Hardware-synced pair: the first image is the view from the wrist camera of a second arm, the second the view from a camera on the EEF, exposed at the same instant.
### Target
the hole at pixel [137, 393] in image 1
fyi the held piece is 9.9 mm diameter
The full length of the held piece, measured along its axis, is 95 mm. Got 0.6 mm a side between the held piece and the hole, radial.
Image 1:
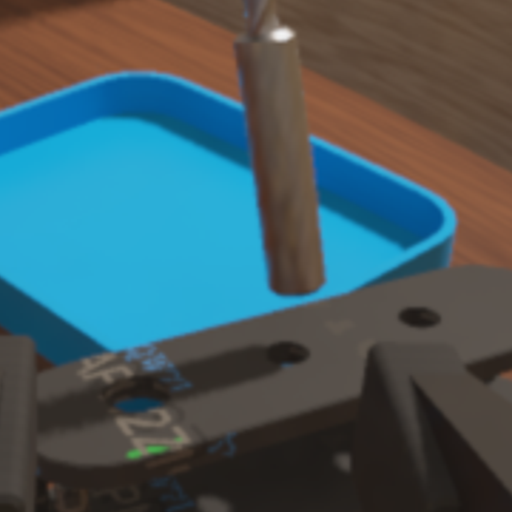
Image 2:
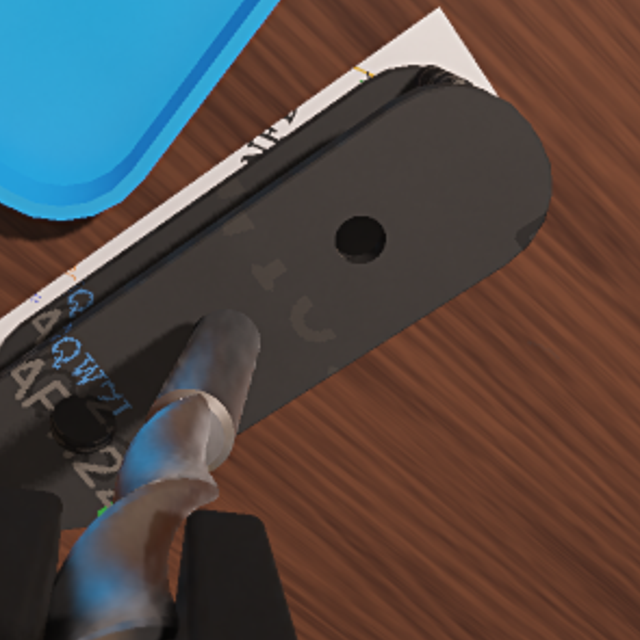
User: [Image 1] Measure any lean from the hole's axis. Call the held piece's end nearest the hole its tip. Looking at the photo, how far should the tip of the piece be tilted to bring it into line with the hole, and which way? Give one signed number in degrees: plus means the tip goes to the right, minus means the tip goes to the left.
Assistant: -6.8°

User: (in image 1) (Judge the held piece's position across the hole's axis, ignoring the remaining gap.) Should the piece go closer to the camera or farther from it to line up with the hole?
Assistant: Closer

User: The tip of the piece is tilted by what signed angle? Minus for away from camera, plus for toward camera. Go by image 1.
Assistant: +8.9°

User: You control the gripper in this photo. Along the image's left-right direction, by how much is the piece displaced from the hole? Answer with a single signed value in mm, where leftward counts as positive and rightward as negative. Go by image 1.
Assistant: -26 mm

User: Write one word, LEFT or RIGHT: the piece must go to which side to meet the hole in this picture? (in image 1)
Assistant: LEFT
